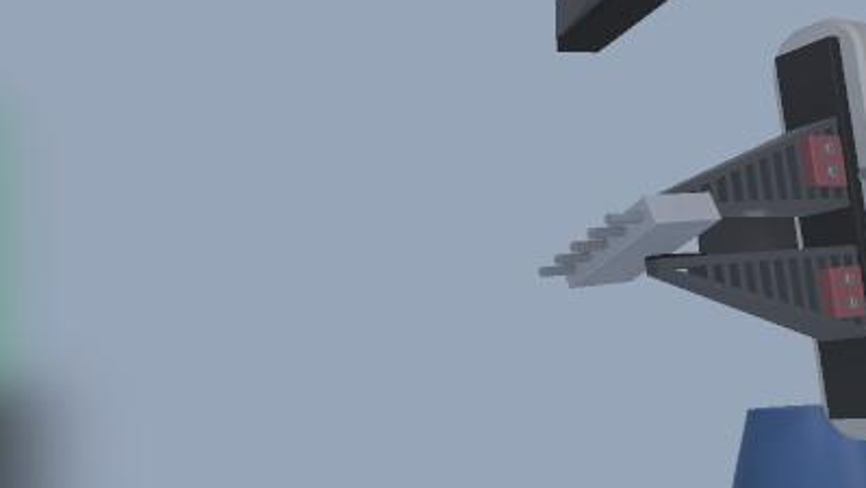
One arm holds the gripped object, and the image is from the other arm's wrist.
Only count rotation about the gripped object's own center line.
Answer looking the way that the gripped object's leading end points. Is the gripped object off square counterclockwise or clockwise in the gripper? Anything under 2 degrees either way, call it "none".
Clockwise
